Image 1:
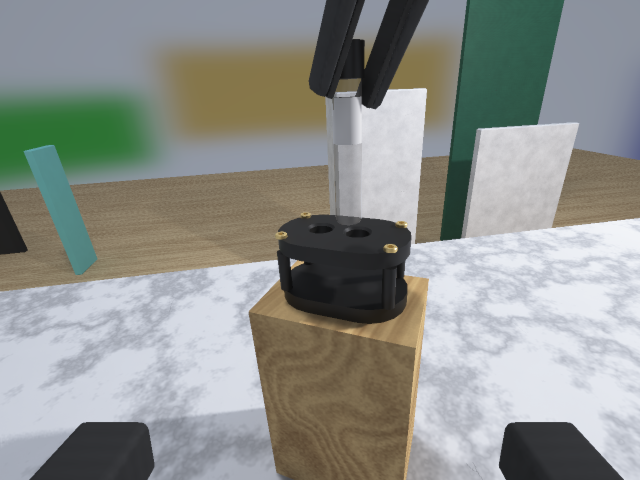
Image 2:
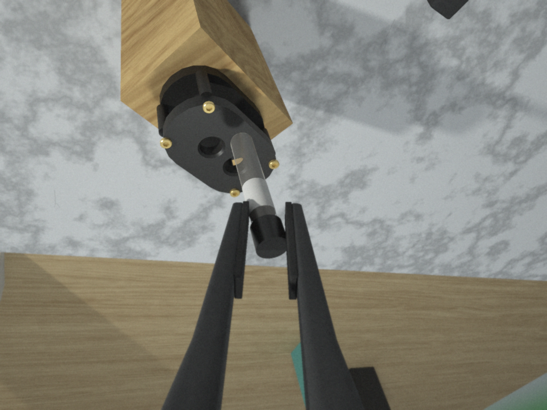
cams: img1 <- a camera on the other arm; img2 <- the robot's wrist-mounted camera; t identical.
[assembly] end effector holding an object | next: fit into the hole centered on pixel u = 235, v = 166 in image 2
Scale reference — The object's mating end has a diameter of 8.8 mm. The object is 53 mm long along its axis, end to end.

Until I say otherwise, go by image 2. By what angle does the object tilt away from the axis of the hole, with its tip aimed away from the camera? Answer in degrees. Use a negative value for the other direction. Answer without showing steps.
0.0
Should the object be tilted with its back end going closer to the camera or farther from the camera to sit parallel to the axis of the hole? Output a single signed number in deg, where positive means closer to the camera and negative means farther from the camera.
0.0
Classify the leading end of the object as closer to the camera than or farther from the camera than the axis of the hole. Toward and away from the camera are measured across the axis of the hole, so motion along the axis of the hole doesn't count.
closer
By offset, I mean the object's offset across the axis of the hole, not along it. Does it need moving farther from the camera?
Yes.
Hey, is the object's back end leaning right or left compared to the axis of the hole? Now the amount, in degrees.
0.0°
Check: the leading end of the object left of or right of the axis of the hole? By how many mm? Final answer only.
right, 5.0 mm
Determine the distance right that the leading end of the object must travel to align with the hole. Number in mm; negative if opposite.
-5.0
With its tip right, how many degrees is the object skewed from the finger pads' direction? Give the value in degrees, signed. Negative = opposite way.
-13.5
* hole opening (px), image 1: [320, 227]
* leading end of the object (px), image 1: [348, 221]
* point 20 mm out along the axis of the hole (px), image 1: [318, 180]
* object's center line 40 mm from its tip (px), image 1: [346, 94]
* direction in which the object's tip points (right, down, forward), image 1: [0.04, 0.91, 0.42]
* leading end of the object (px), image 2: [241, 140]
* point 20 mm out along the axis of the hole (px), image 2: [244, 198]
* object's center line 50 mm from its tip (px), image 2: [270, 239]
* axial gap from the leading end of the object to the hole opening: 10.2 mm
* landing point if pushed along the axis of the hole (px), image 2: [236, 125]
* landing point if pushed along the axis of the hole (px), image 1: [348, 247]
